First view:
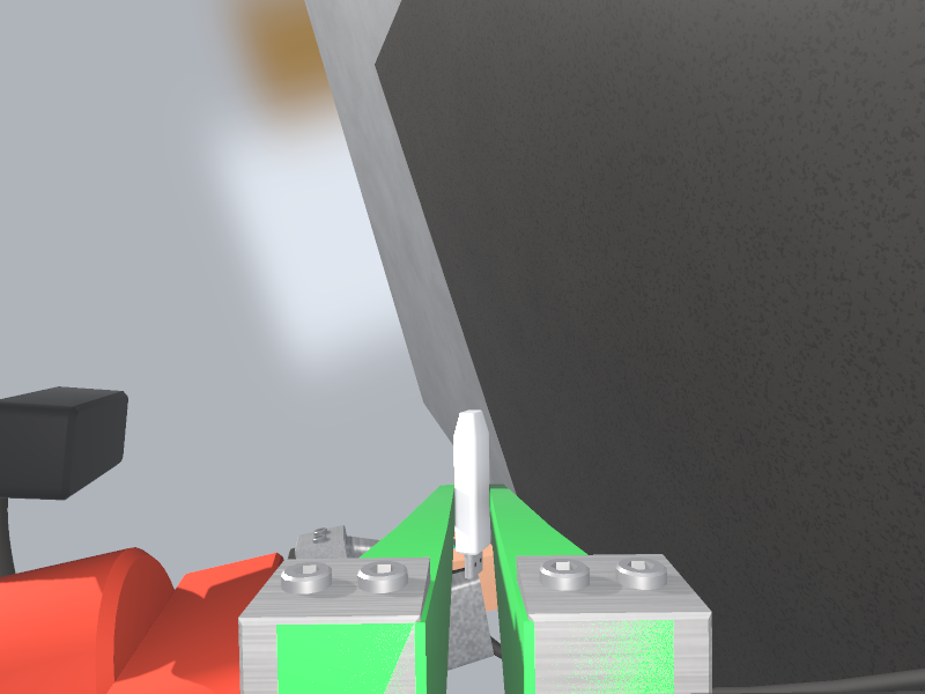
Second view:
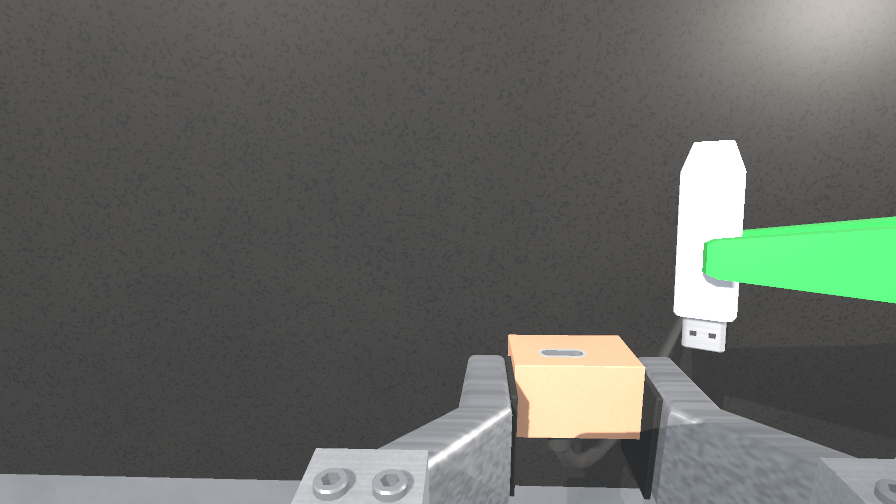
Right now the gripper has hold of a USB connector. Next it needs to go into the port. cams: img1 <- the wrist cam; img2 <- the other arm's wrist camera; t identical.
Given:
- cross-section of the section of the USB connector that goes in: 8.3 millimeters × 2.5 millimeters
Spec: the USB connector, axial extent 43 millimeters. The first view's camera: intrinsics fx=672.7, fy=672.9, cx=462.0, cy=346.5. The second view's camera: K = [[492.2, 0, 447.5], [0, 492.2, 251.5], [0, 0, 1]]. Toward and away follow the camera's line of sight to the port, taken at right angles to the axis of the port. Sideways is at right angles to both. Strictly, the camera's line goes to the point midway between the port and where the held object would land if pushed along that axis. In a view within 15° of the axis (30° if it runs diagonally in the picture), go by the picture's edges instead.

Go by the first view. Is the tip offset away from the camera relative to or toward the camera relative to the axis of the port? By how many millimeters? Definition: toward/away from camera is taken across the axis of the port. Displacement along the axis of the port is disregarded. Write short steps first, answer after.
The first view: tip at (473,574), port at (453,543)
The second view: tip at (702,348), port at (562,353)
Let g be the gap along the axis, d the offset away from the first view's camera, and s the offset to the right in the first view
s ≈ 5.0 mm
In the first view it looks -8.4 mm out along the axis: 0.95 g + 0.32 d = -8.4
In the second view it looks 29.1 mm across the axis (right is positive): -1.0 d - 0.06 s = 29.1
Solving: g = 1.1 mm, d = -29.4 mm
So: 29.4 mm toward

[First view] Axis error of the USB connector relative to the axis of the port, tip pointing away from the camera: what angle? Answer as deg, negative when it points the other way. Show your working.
If it were straight, the USB connector would be seen about 69° from end-on
It's seen about 70° from end-on
Its tail end leans 70 - 69 = 1° away from the camera, so its tip points toward the camera
So: -1

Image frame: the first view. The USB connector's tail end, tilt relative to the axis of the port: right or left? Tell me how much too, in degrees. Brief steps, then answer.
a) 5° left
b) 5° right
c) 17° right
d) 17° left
Tip at (473,574)
30 mm back along its center line: (472,461)
If it were straight, that would be at (462,462)
The difference has a component of 9.5 px right
At about 3.79 px/mm, that's 9.5 / 3.79 = 2.5 mm
Its tail end leans asin(2.5 / 30) = 5° that way, so its tip points left
So: b

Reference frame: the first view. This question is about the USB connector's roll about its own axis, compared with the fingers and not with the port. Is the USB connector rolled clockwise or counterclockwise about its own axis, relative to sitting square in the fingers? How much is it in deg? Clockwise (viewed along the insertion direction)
23° clockwise

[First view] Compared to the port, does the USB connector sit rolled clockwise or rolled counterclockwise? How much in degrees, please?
34° clockwise

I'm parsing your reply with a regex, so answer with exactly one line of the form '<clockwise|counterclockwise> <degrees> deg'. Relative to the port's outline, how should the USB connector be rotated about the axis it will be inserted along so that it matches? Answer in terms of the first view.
counterclockwise 34 deg
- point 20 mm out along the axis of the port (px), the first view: (446,479)
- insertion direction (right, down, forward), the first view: [0.10, 0.99, 0.04]
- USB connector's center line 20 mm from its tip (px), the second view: (707,255)
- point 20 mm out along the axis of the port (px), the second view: (566,261)
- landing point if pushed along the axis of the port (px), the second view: (702,353)
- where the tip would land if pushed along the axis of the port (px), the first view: (474,578)

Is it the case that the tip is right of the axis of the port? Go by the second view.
yes
